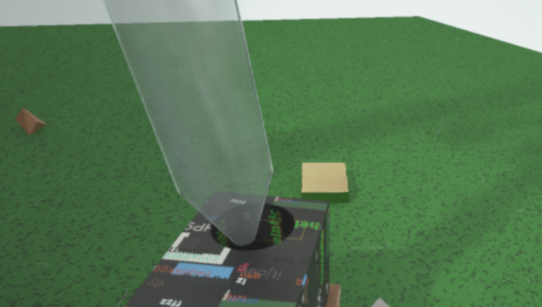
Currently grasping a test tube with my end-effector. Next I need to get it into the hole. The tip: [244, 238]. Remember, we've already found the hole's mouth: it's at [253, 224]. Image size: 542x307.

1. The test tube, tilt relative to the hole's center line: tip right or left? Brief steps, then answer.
Tip at [244, 238]
50 mm back along its center line: [203, 100]
If it were straight, that would be at [223, 98]
The difference has a component of 19.9 px left
At about 3.87 px/mm, that's 19.9 / 3.87 = 5.1 mm
Its top leans asin(5.1 / 50) = 6° that way, so its tip points right
Answer: Right

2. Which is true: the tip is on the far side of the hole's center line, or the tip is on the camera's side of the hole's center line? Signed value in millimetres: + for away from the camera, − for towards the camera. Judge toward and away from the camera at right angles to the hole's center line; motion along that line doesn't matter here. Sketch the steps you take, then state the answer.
Tip at [244, 238], hole at [253, 224]
Gap along the axis ≈ 0.5 mm
Pushed straight in, it lands at [244, 240]
Its miss has a component of 13.7 px towards the camera
Scale that way ≈ 1.64 px/mm
Offset = 13.7 / 1.64 = 8.4 mm
Answer: -8.4
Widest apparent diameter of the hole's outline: 85 px
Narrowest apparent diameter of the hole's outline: 47 px
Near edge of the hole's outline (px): [257, 249]
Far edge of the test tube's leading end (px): [243, 232]
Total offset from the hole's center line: 9.1 mm
